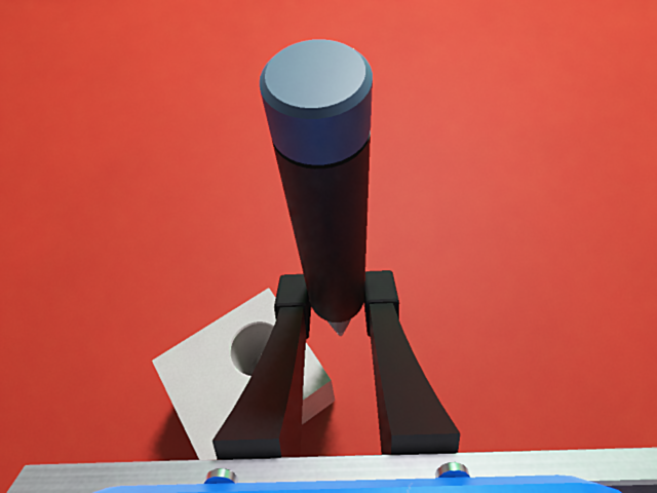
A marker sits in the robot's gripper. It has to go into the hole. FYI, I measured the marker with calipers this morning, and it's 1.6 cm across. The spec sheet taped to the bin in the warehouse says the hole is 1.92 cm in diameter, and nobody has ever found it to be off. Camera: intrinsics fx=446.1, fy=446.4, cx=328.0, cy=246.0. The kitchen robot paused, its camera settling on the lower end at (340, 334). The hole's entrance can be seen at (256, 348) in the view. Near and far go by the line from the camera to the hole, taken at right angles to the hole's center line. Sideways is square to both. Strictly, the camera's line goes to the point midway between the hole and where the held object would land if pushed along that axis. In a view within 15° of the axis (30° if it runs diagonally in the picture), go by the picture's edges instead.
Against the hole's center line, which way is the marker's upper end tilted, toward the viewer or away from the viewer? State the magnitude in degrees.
0 degrees

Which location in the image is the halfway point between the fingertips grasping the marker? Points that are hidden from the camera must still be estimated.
(336, 289)

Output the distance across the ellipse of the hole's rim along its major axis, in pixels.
56 px

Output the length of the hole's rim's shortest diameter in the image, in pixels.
50 px

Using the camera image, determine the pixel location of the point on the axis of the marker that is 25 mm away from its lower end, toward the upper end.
(338, 308)

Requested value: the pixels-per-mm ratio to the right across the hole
2.9

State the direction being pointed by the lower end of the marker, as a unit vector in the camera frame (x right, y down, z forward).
[0.06, 0.49, 0.87]

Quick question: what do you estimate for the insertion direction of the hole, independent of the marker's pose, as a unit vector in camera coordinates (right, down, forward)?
[0.05, 0.50, 0.87]

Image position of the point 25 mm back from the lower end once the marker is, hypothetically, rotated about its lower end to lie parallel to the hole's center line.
(338, 307)

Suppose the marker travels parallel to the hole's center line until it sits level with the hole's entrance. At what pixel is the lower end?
(340, 334)
